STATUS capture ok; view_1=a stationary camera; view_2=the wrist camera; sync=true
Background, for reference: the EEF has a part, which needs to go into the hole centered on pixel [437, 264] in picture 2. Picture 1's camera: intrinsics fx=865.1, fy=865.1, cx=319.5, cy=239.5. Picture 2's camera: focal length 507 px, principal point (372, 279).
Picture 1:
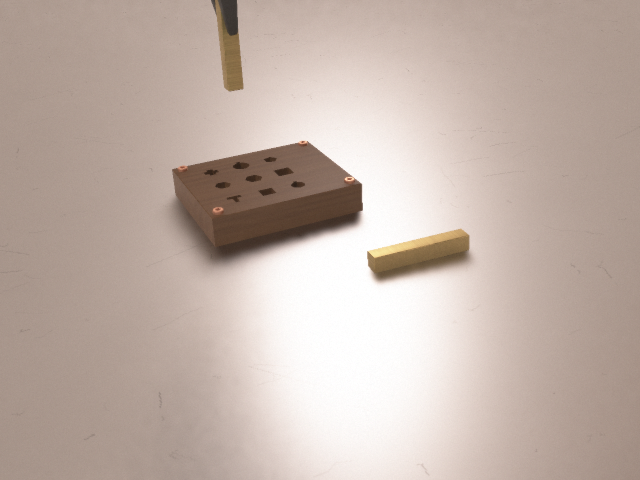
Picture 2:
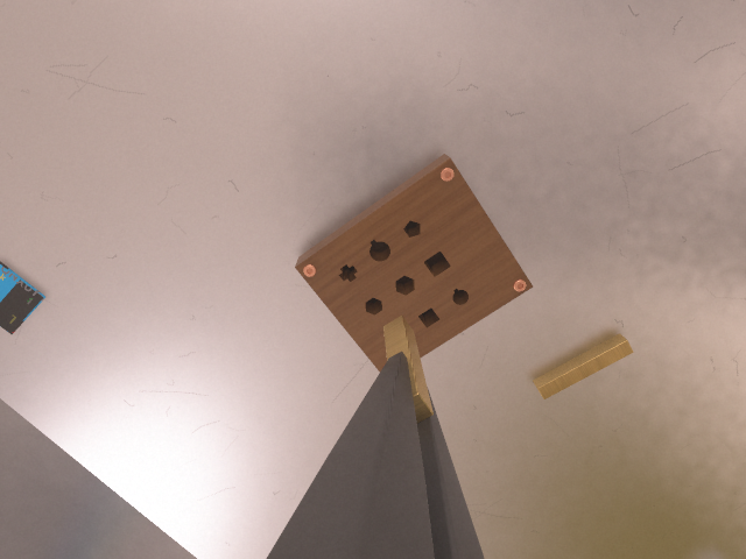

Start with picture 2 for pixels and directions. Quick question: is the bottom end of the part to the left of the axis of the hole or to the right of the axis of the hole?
Left
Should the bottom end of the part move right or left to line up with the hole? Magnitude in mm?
Right, 25 mm
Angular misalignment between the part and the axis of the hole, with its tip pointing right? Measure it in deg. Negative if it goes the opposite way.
0
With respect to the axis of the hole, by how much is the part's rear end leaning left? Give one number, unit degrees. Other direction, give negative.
0
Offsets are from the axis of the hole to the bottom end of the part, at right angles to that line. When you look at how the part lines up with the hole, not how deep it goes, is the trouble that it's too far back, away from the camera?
Yes
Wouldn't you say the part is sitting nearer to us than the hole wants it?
No
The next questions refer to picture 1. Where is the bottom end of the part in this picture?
(233, 88)
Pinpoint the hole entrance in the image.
(283, 171)
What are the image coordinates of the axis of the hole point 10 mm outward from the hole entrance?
(282, 156)
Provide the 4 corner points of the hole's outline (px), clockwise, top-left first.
(273, 170), (288, 167), (294, 172), (279, 176)
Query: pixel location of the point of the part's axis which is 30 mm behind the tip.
(228, 36)
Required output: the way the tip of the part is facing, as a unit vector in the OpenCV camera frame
[0.05, 0.88, 0.48]
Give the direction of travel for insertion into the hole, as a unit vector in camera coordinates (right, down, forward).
[0.05, 0.88, 0.47]
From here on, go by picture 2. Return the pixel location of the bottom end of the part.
(398, 329)
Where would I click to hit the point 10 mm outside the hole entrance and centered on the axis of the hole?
(440, 270)
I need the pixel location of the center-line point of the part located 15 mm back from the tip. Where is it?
(401, 346)
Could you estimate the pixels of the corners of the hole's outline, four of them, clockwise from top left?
(423, 262), (440, 250), (451, 266), (434, 277)
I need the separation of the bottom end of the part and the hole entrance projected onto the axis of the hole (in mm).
55 mm
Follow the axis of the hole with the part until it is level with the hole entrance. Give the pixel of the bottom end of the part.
(390, 282)
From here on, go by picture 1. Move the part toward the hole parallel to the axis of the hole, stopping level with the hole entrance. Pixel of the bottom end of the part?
(242, 176)
